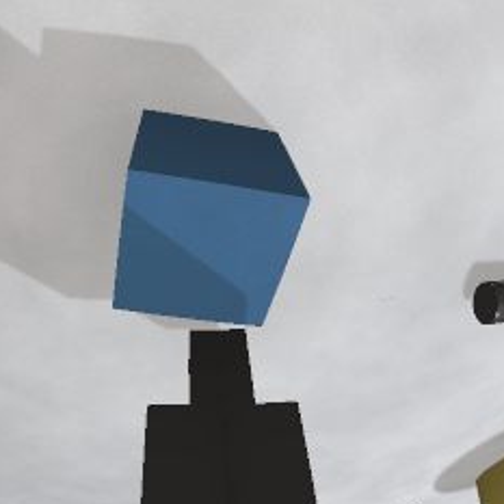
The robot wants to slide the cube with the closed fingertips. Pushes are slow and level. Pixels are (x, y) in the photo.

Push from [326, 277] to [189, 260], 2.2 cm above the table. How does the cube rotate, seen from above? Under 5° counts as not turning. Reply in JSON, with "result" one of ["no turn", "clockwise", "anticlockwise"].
{"result": "clockwise"}

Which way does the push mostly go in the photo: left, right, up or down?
left
